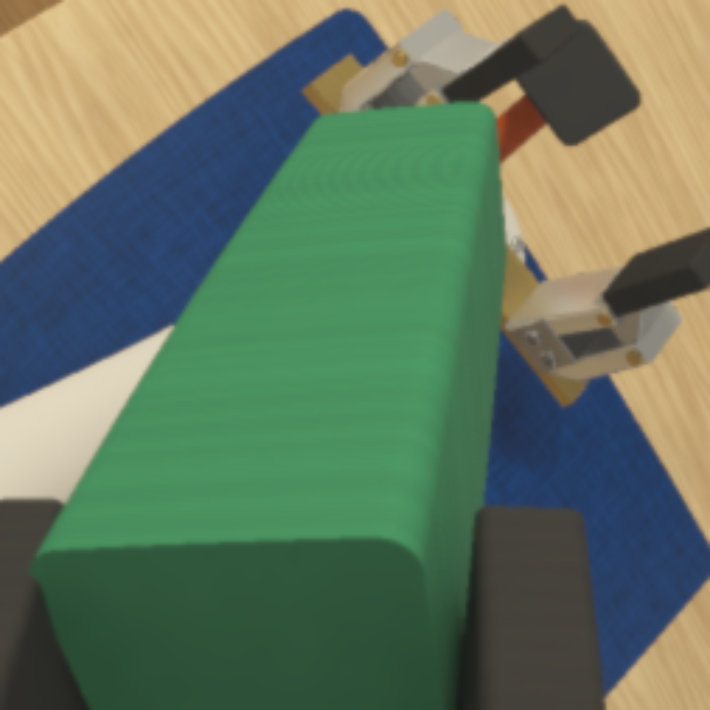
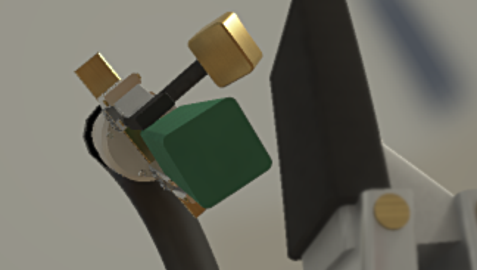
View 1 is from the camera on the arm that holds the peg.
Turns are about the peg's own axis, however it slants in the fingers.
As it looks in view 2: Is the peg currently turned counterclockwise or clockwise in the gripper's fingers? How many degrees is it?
clockwise, 8°

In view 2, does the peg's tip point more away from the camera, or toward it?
toward
